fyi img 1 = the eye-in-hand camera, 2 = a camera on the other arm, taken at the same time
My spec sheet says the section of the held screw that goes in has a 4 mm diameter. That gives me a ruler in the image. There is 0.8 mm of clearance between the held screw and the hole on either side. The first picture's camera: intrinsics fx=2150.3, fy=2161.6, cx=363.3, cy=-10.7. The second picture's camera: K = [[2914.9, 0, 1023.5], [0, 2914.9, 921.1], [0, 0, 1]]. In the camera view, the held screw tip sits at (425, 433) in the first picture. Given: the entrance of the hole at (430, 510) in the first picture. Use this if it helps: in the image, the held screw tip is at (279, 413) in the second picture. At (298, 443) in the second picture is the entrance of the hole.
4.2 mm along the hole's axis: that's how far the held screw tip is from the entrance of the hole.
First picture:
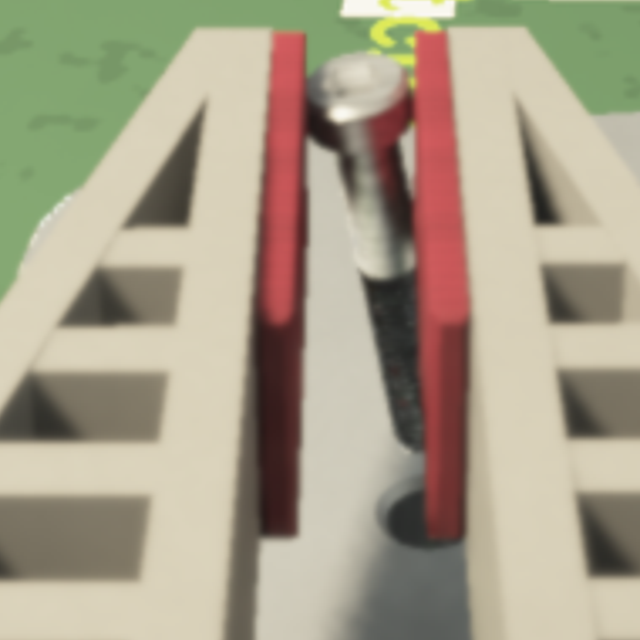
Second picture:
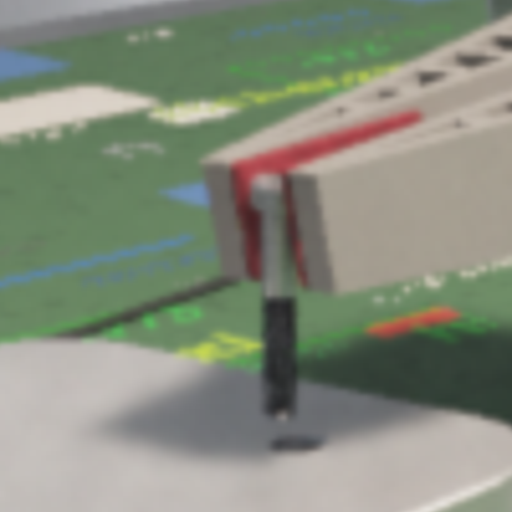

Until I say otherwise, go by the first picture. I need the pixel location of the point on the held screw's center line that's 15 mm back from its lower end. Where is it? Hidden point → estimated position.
(386, 242)

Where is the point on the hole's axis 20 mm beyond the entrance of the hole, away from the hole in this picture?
(420, 239)

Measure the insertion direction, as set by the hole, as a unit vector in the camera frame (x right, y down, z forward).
[0.04, 0.89, 0.46]

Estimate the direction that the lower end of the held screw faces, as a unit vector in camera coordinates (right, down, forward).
[0.17, 0.84, 0.52]

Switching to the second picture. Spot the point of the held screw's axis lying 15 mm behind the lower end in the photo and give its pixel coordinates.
(280, 283)

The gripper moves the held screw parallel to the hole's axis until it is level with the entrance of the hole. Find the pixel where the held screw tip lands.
(284, 449)

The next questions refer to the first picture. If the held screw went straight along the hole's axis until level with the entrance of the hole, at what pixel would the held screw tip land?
(427, 486)

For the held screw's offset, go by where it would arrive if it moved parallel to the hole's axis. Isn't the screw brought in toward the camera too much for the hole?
No

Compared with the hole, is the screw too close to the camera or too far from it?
Too far

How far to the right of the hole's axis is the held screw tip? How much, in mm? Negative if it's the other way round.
-0.1

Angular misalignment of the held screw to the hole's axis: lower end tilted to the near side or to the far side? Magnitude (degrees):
Far side, 4 degrees

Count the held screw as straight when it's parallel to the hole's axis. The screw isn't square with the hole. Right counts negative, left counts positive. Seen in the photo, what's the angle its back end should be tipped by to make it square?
-7°

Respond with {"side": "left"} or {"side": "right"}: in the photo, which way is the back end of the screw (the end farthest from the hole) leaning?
{"side": "left"}

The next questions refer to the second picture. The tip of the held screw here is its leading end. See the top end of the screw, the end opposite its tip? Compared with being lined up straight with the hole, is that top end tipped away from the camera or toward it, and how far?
Toward the camera, 3 degrees.

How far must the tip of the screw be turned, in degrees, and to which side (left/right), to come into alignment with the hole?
8 degrees, right
